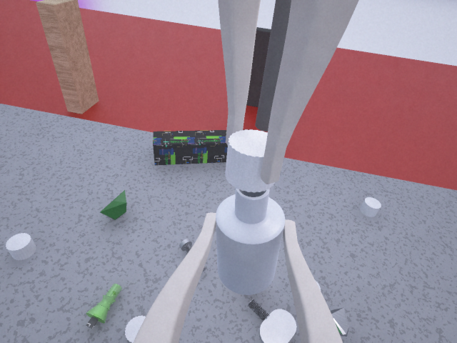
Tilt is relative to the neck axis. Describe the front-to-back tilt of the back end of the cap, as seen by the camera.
Leaning away from the camera
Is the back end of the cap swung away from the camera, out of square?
Yes
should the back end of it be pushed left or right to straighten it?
left
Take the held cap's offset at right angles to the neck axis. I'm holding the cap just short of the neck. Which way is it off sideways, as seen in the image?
Left.
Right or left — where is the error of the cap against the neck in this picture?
Left
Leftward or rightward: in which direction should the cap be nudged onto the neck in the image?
Rightward
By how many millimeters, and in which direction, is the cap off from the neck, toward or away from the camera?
2 mm toward the camera
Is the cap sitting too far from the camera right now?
No
